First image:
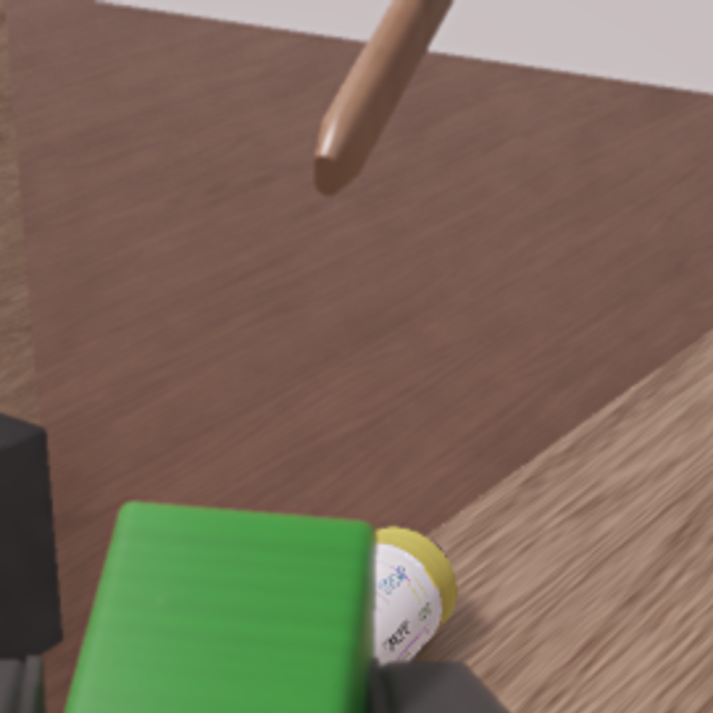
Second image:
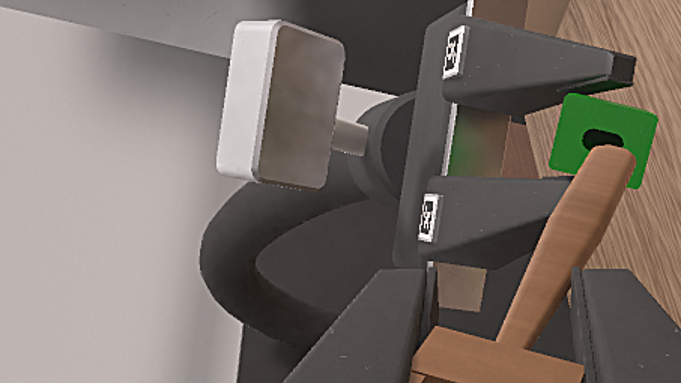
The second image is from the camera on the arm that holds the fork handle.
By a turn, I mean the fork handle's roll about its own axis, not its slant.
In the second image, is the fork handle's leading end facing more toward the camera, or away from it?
away
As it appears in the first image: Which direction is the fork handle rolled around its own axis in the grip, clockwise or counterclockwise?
counterclockwise
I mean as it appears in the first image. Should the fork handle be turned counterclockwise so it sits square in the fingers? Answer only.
no
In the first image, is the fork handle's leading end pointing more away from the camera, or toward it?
toward
